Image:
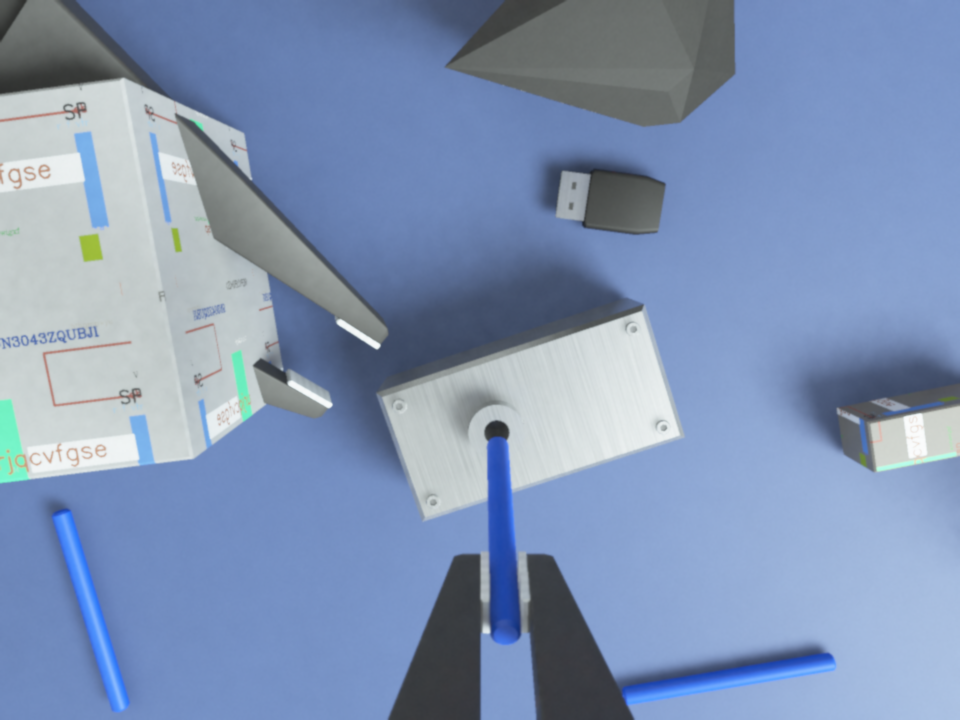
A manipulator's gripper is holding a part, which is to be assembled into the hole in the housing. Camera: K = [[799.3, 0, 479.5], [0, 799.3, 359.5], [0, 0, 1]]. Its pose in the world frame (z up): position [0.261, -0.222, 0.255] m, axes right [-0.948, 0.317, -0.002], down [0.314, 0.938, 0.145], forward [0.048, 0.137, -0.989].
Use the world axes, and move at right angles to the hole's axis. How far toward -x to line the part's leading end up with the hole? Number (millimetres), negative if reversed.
0.0

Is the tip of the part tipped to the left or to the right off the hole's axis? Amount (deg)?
0°

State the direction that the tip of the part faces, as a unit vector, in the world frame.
[-0.08, -0.23, -0.97]

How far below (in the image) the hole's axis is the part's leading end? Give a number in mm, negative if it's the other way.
-0.1

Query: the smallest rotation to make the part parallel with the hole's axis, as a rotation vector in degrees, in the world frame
[13, -4, 0]

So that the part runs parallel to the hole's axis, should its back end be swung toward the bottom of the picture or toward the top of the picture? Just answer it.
up

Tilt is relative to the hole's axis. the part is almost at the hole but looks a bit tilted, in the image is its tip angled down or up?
its tip is angled up.

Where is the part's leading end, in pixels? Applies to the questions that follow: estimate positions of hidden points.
(497, 445)

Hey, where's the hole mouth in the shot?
(496, 432)

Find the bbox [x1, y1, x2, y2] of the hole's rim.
[483, 420, 509, 445]

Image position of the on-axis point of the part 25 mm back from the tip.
(499, 496)

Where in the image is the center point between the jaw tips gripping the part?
(503, 566)

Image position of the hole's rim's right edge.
(509, 432)

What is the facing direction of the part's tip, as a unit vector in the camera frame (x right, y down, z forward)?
[0.00, -0.38, 0.93]

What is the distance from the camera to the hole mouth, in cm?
22.6 cm

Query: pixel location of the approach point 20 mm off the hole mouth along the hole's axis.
(498, 451)

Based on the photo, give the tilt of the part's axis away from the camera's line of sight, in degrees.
28

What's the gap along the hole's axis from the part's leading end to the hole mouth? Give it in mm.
Hard to tell from nearly end-on: probably 10 to 33 mm. A side view would settle it.

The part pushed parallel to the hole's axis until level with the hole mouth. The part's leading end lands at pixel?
(496, 432)

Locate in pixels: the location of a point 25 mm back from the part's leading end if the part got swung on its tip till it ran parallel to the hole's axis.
(499, 472)

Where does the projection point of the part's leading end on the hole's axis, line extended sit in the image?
(497, 445)

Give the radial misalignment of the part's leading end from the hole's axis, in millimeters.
0.2
